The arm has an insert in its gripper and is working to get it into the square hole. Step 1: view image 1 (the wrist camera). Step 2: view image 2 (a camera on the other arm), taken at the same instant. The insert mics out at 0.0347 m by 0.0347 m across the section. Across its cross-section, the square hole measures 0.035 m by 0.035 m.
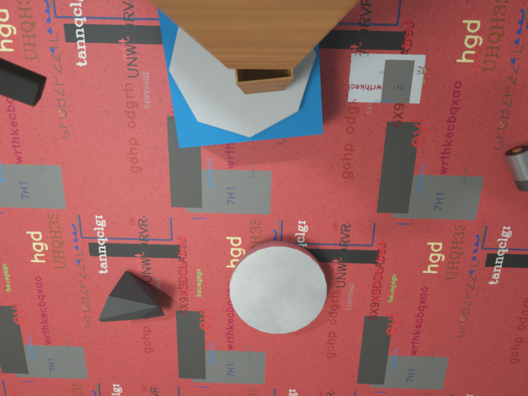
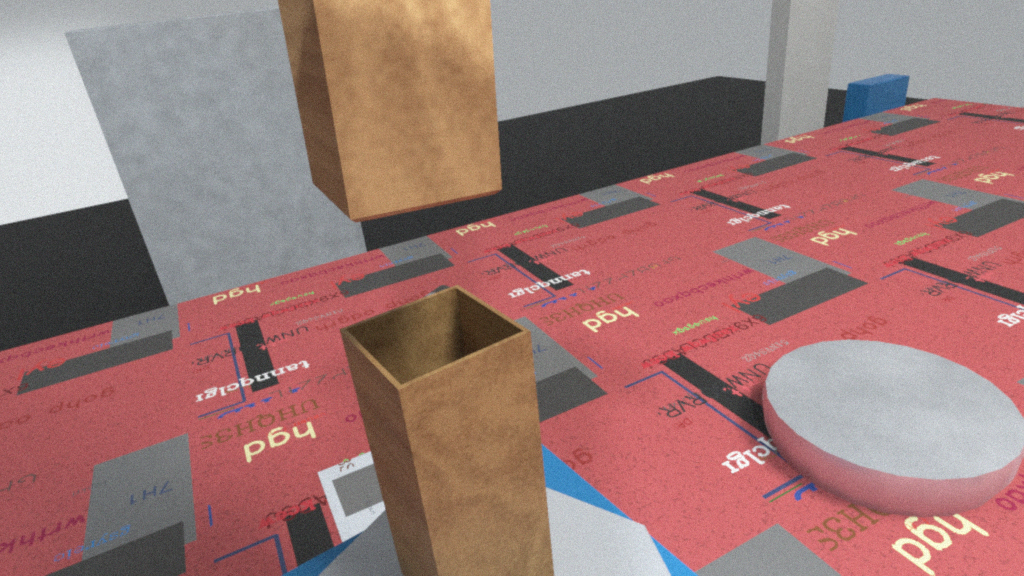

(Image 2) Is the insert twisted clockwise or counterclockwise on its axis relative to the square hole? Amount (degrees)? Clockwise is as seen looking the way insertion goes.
clockwise, 6.0 degrees

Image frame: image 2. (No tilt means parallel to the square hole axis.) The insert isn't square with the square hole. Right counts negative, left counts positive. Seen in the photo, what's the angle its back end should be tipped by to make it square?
2.7°

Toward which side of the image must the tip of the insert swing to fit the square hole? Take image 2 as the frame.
Right
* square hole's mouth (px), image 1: (262, 50)
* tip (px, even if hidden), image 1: (260, 33)
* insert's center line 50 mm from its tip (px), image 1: (259, 8)
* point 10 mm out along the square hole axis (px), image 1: (261, 47)
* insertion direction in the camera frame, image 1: [0.01, -0.24, 0.97]
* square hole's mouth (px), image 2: (431, 330)
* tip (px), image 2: (403, 191)
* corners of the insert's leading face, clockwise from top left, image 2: (319, 188), (440, 166), (495, 194), (355, 222)
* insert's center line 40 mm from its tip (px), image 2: (379, 6)
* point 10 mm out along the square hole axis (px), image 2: (426, 296)
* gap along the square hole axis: 38.8 mm
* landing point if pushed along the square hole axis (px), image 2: (429, 331)
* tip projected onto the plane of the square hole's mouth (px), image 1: (261, 49)
